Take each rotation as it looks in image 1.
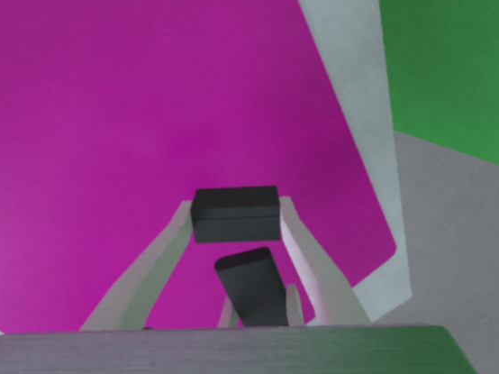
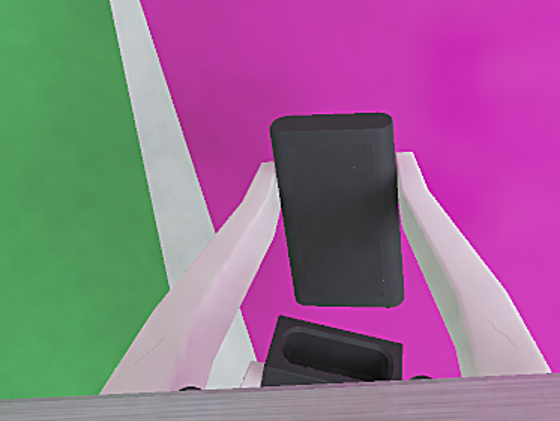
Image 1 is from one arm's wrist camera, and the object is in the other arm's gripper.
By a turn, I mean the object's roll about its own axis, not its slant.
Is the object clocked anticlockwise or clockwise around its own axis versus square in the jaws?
Anticlockwise
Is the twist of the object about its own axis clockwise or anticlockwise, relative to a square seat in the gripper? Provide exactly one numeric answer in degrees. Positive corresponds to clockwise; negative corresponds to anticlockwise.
-6
